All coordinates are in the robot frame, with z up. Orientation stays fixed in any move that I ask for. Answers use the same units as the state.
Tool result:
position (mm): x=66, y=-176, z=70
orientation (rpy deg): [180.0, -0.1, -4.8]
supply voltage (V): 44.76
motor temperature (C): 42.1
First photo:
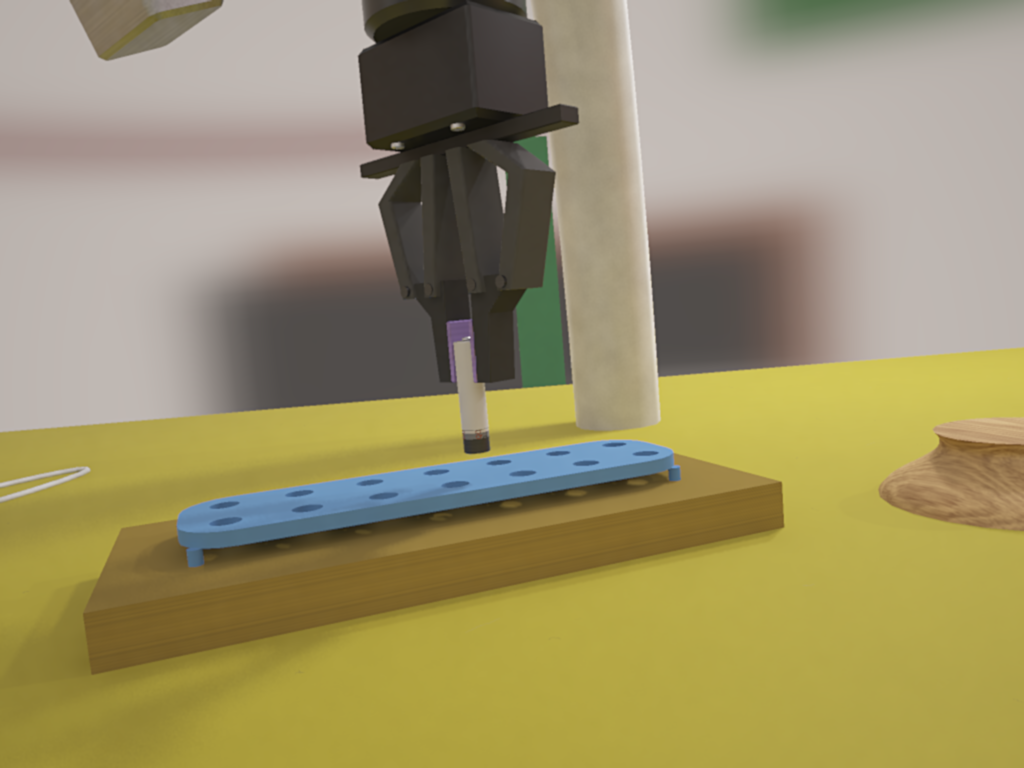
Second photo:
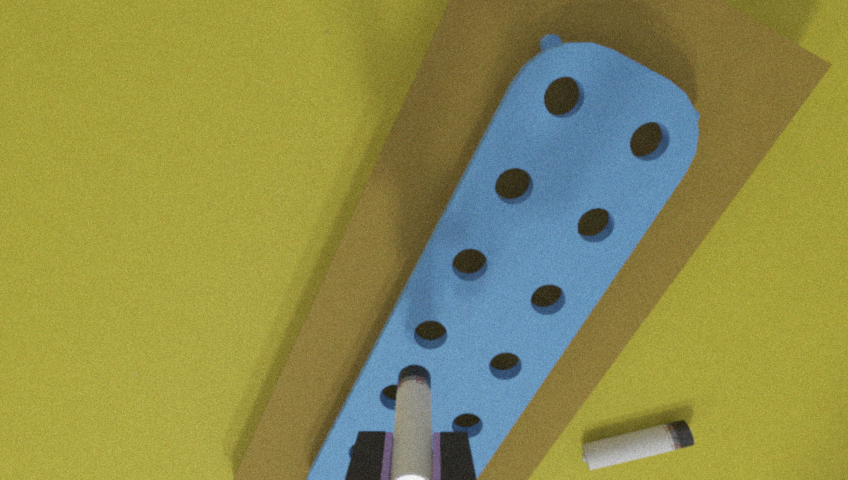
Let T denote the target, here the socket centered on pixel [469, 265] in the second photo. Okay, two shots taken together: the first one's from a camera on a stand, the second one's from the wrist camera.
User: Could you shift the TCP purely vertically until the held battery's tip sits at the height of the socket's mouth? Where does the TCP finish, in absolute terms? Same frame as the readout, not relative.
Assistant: x=66, y=-176, z=58
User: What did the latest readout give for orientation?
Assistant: [180.0, -0.1, -4.8]
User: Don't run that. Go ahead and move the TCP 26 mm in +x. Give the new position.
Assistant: x=92, y=-176, z=70
